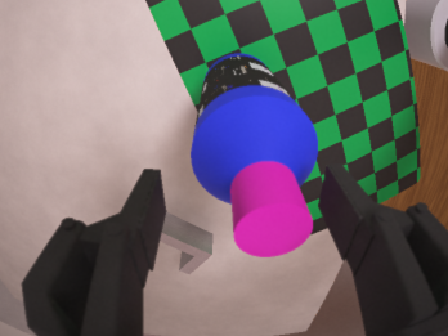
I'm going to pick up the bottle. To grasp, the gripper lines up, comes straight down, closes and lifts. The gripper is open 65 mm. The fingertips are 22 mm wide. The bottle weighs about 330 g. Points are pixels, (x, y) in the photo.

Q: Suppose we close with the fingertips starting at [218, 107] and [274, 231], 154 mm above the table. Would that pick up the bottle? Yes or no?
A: Yes
